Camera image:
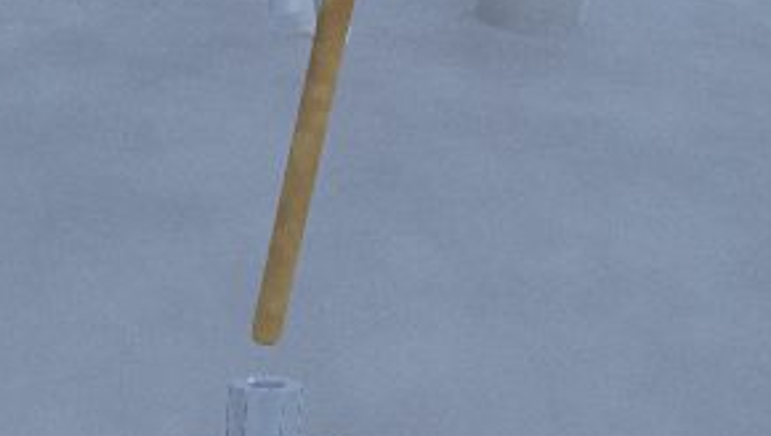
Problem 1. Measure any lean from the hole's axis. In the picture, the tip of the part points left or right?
left
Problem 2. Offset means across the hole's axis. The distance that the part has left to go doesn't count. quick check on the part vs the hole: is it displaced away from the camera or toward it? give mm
away from the camera, 5.6 mm
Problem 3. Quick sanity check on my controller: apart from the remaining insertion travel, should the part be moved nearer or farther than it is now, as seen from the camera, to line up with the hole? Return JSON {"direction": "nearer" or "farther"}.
{"direction": "nearer"}
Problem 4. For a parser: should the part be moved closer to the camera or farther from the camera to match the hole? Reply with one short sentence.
It should be moved closer to the camera.
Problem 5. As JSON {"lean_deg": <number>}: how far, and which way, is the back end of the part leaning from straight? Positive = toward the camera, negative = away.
{"lean_deg": 6}
